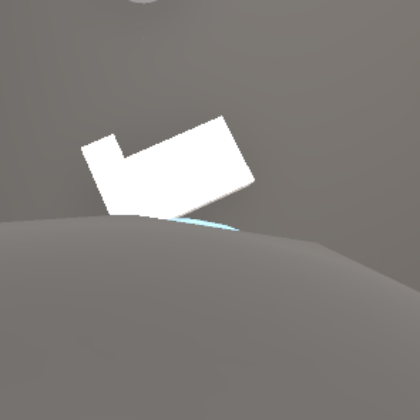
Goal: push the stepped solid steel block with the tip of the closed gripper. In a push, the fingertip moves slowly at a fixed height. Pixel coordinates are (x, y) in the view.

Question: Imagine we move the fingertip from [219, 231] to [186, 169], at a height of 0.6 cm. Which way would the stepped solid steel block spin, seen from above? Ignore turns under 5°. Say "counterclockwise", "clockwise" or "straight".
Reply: counterclockwise
